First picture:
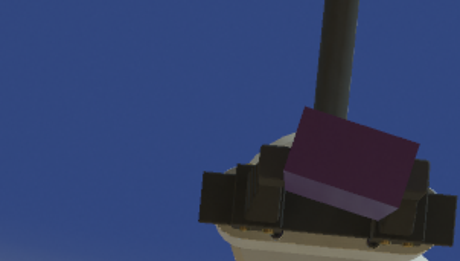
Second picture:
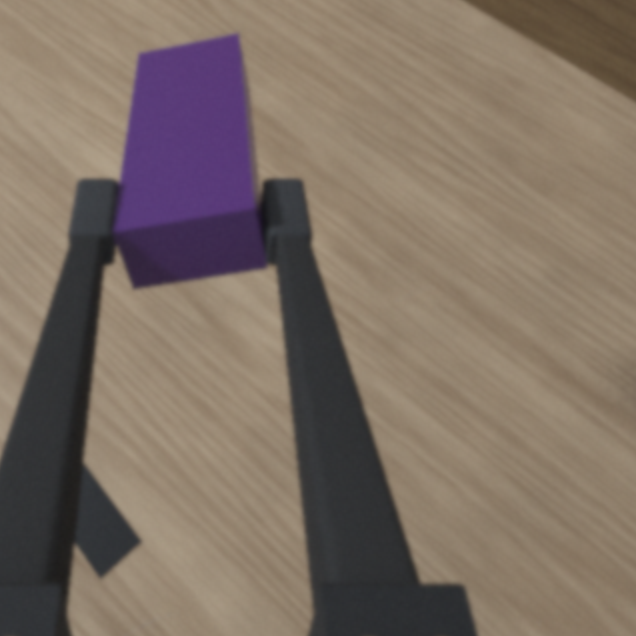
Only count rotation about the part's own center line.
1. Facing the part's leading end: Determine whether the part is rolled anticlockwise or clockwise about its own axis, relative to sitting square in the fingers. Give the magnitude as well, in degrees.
clockwise, 13 degrees
